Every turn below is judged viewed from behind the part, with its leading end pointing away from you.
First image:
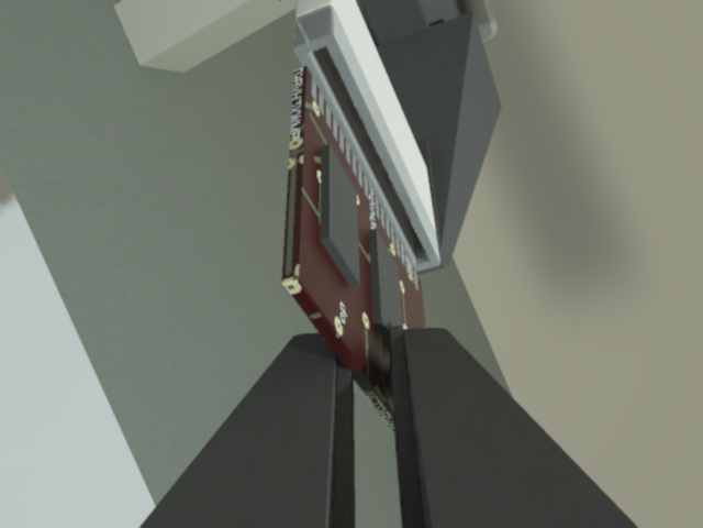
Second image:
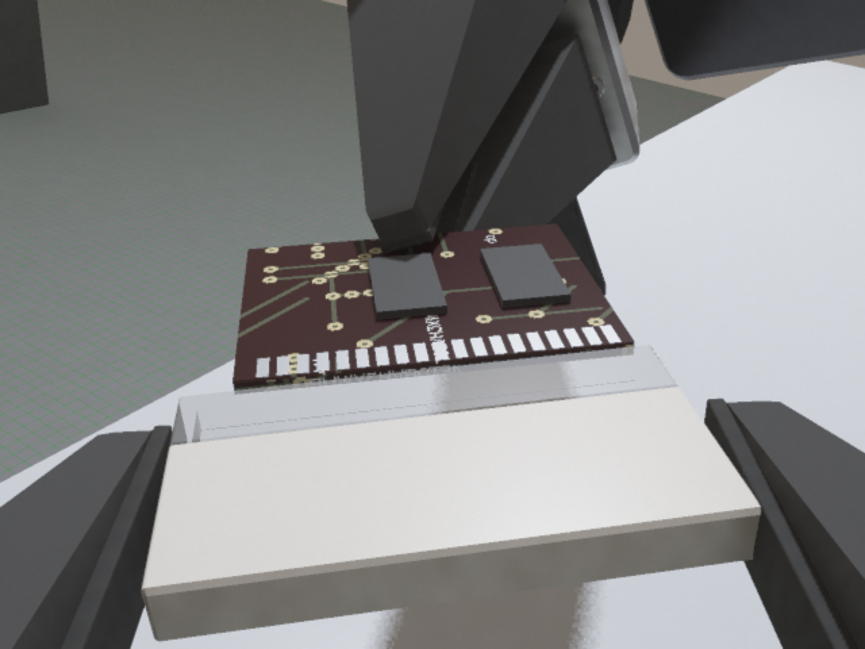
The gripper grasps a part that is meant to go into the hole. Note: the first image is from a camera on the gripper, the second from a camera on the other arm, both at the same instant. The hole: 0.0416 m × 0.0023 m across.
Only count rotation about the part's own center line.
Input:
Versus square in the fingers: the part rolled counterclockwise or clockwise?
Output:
counterclockwise
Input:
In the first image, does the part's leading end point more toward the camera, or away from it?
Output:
away
